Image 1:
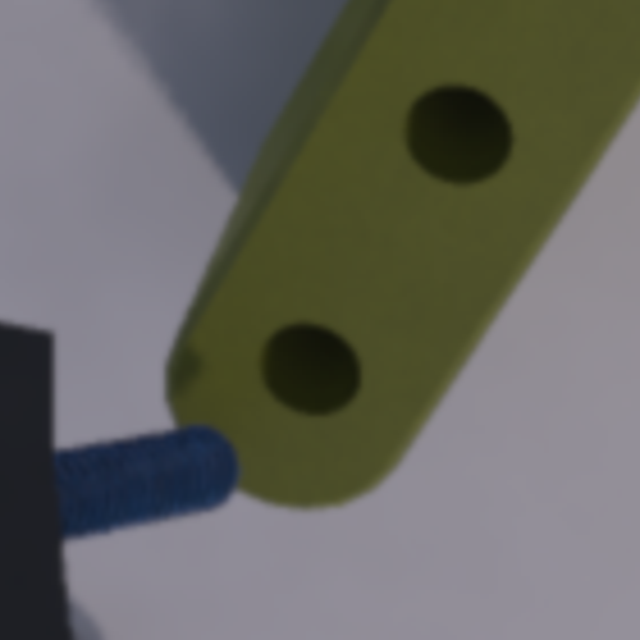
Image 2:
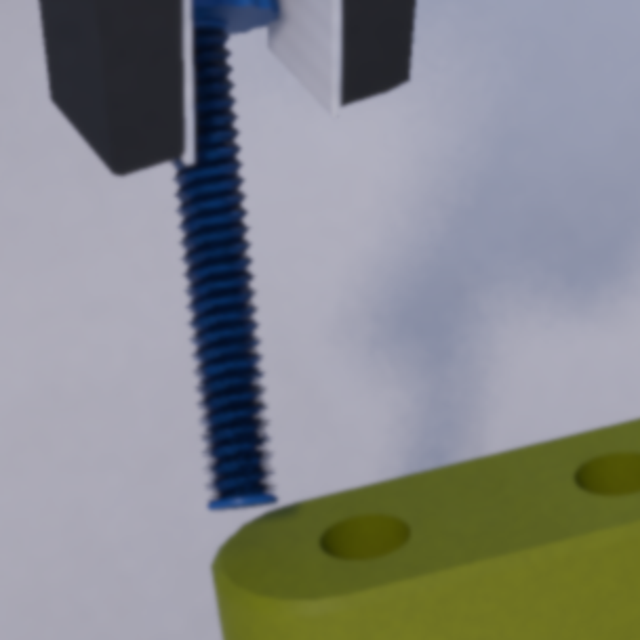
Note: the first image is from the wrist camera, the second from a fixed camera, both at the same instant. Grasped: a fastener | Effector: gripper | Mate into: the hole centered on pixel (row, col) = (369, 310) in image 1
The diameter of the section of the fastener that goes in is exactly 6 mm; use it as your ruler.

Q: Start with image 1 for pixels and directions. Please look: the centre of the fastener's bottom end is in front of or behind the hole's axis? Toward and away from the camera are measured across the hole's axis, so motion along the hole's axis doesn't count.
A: behind
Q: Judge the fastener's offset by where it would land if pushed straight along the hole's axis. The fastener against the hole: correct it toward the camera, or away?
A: toward the camera
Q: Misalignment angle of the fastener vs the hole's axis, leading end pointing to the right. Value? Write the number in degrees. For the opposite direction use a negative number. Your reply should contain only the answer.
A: 28.4
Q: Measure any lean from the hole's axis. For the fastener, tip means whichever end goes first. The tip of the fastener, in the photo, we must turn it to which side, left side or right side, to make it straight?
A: left
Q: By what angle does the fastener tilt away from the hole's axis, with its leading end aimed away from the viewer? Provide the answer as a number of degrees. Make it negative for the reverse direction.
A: 14.8
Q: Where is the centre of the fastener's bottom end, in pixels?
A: [207, 467]
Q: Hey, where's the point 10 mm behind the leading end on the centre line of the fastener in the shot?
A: [123, 483]
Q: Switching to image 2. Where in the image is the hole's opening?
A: [365, 537]
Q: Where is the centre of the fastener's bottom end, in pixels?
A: [243, 506]
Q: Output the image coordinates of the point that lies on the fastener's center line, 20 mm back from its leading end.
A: [217, 260]
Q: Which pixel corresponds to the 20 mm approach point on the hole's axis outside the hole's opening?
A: [334, 314]
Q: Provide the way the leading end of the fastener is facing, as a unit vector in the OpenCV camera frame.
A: [0.11, 0.98, -0.13]
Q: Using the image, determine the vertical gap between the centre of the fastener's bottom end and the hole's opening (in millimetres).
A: 3.7
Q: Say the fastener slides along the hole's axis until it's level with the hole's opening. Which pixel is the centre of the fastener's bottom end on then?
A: [249, 547]
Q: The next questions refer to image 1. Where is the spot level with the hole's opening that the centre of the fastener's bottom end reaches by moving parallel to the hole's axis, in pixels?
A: [218, 438]
